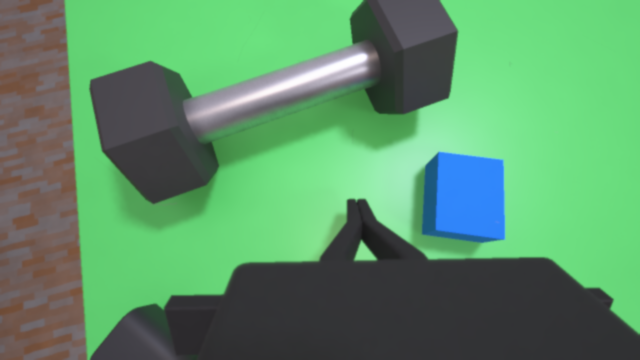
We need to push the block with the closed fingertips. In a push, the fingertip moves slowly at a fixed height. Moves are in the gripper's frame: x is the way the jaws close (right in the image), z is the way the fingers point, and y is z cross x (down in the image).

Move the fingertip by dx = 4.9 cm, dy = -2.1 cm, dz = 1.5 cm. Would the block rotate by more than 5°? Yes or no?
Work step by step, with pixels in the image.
The push goes from [356, 209] to [441, 162].
In the image, it goes mostly right.
The center of mass is at [461, 198].
The push's line passes above the center of mass.
Pushing right, above the center of mass, turns it clockwise.
Answer: Yes
